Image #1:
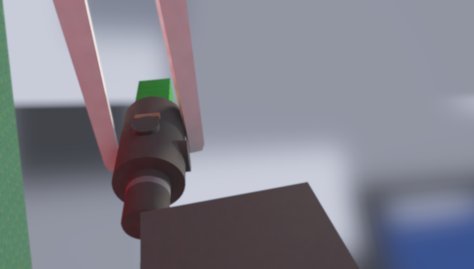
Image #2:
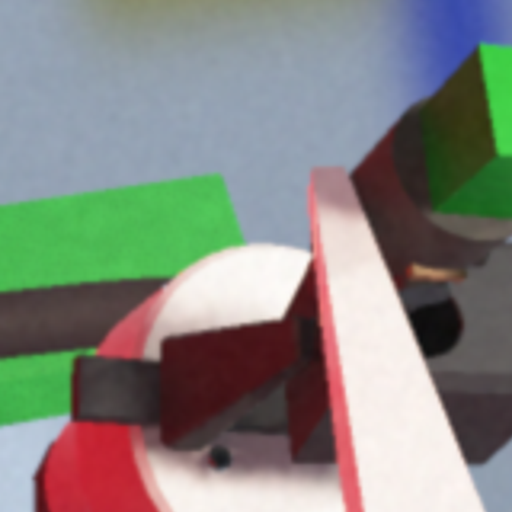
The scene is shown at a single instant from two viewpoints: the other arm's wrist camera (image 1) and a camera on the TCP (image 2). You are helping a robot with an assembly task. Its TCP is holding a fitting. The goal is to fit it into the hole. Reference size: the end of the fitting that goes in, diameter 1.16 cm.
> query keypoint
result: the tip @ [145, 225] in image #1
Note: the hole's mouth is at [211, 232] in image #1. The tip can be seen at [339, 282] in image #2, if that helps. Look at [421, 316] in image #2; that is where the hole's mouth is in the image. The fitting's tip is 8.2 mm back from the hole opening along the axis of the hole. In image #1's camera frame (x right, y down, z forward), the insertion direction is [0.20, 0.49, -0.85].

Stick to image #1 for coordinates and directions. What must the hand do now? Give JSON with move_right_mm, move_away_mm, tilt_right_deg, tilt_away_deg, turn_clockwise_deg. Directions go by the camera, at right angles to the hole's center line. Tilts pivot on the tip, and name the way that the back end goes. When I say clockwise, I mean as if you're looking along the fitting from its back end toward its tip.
{"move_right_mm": 15.1, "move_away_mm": -2.4, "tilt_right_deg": -5, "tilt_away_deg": 7, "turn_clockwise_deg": 0}
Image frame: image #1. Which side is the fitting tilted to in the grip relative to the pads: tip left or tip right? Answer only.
Left
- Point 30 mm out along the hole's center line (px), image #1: [196, 160]
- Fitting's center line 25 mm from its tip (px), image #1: [151, 158]
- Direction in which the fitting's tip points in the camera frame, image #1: [0.11, 0.60, -0.80]
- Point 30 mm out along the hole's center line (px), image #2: [486, 226]
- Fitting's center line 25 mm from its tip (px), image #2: [405, 221]
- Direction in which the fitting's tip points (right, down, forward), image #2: [-0.22, 0.49, 0.84]
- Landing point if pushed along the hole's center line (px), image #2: [327, 304]
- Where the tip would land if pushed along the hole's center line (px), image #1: [145, 250]
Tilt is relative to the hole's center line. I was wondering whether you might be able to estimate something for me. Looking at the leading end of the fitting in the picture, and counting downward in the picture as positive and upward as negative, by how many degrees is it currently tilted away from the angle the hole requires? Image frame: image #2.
-6°
